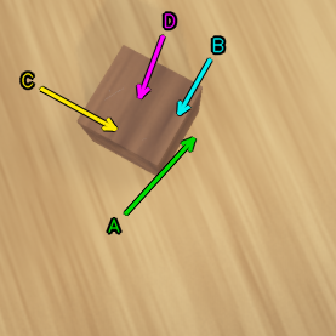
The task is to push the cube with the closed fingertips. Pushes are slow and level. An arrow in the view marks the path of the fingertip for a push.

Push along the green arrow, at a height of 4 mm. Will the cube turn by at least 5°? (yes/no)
yes
